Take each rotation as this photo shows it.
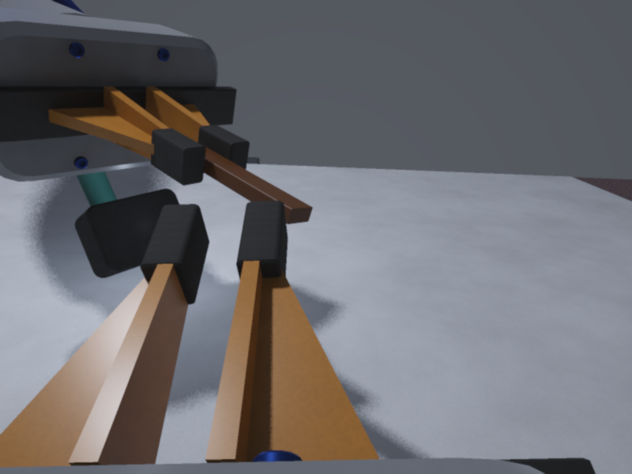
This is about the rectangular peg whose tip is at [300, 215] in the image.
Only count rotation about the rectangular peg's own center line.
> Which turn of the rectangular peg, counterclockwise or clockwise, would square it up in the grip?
counterclockwise
